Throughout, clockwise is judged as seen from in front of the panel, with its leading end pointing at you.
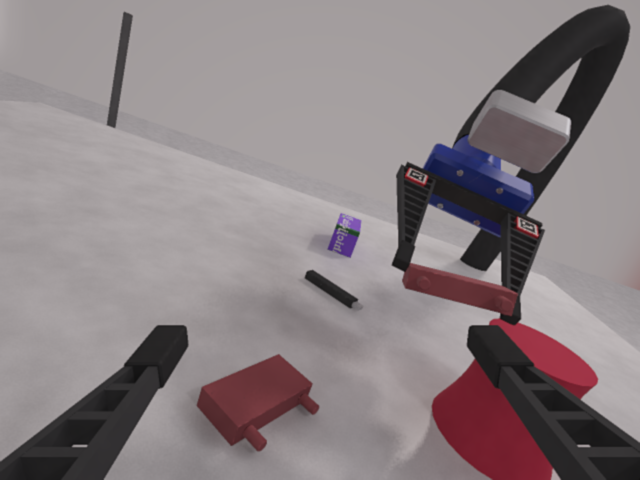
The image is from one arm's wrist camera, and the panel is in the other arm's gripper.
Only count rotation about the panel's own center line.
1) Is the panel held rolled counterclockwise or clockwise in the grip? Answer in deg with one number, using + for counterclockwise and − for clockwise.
12

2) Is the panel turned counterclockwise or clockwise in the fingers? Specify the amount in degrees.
Counterclockwise, 12°
